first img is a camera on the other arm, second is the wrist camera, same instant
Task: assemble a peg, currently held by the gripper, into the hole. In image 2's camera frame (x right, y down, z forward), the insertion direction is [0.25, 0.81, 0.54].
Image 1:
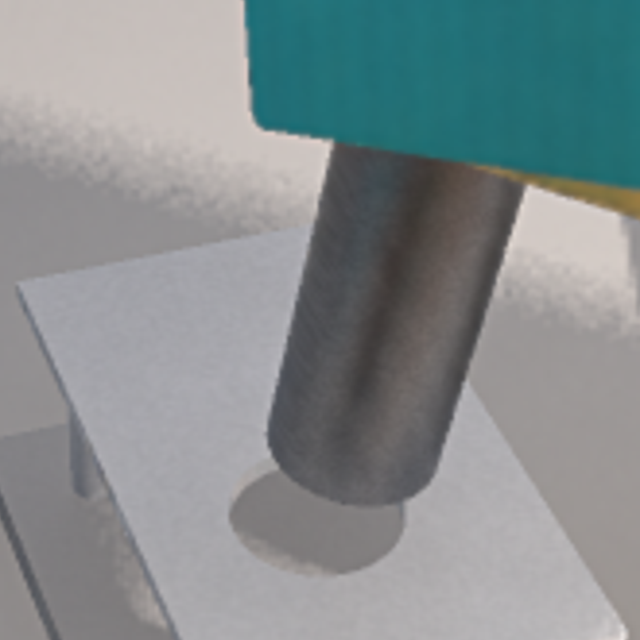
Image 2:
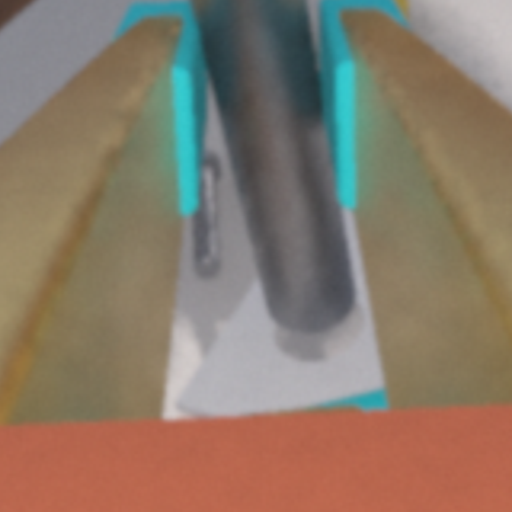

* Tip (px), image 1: (350, 455)
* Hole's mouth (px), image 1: (317, 510)
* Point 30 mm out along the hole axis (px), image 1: (337, 247)
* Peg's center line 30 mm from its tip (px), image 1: (426, 177)
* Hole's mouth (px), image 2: (318, 325)
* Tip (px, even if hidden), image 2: (312, 301)
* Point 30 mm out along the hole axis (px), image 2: (275, 192)
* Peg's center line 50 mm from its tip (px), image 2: (262, 66)
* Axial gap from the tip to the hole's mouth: 8.2 mm
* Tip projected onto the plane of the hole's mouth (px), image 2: (323, 335)
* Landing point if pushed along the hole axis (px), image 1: (344, 520)
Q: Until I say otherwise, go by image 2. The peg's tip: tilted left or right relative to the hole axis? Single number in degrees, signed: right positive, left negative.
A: -4
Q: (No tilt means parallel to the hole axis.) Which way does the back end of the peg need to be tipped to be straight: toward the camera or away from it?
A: The back end needs to be tipped away from the camera.
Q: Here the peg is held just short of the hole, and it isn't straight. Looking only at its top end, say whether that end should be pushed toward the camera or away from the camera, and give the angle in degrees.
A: Away from the camera, 6°
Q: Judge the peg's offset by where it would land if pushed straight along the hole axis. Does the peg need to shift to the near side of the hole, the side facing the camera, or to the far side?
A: far
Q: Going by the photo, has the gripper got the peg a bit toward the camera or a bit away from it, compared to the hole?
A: A bit toward the camera, 2.6 mm.
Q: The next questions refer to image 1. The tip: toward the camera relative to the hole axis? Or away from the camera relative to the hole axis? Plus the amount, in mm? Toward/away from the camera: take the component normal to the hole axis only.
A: Toward, 1.0 mm
